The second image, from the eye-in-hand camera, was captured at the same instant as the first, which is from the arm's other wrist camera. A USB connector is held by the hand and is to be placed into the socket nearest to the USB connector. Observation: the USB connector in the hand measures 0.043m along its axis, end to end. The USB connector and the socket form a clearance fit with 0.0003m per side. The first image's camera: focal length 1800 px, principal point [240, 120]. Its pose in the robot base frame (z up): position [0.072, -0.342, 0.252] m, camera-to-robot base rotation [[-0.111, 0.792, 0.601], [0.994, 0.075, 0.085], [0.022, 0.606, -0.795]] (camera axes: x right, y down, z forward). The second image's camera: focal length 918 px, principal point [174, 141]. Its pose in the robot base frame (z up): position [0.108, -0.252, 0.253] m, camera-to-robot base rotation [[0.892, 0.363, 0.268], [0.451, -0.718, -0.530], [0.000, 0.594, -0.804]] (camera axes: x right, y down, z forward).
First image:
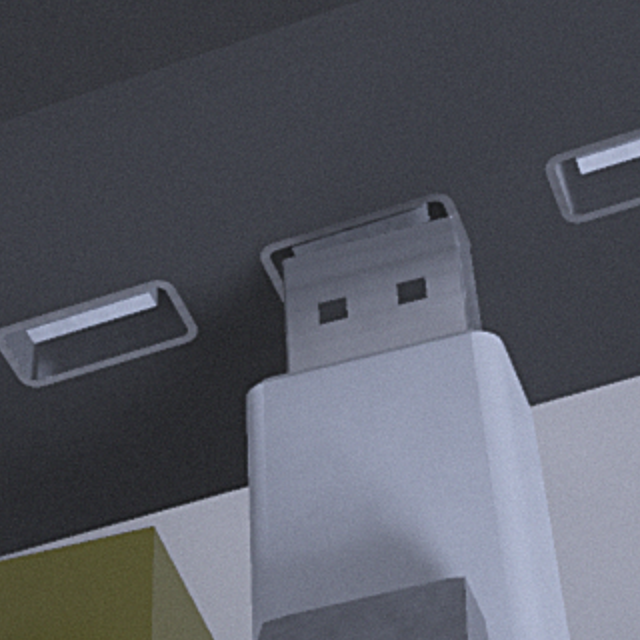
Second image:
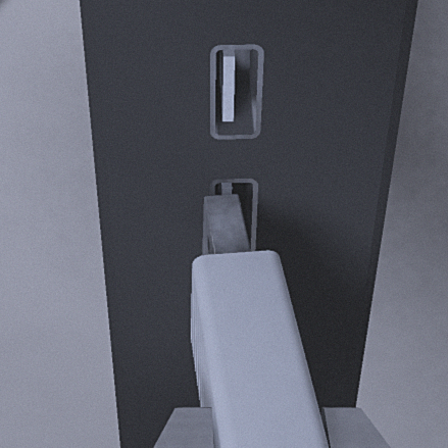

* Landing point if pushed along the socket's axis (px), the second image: [218, 211]
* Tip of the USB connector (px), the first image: [376, 256]

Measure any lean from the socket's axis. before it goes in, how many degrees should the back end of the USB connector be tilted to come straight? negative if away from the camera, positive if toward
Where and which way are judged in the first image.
+6°
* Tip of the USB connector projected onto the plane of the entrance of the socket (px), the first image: [372, 225]
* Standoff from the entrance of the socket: 3.2 mm
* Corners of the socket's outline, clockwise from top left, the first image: [267, 252], [441, 198], [463, 250], [293, 302]
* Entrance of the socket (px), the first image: [365, 251]

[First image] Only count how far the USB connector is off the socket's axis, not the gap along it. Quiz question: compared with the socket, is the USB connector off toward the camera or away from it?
Toward it

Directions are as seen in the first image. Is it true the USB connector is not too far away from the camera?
Yes

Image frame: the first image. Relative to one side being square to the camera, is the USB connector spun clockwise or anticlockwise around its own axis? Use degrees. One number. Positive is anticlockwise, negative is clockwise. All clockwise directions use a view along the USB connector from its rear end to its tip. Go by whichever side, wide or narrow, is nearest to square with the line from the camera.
14

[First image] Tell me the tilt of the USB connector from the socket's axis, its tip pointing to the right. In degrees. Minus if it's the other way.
1
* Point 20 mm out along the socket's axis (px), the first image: [391, 471]
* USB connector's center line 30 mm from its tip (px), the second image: [257, 421]
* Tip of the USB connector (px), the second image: [219, 227]
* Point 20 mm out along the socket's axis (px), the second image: [241, 329]

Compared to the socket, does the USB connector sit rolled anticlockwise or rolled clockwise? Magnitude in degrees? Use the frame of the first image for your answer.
Clockwise, 1 deg
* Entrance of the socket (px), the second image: [233, 218]
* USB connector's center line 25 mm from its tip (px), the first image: [407, 583]
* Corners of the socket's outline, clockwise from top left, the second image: [214, 182], [253, 182], [250, 251], [214, 252]

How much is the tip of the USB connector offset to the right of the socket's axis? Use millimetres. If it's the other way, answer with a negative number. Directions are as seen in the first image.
0.7
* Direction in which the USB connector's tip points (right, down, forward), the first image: [-0.02, -0.69, 0.72]
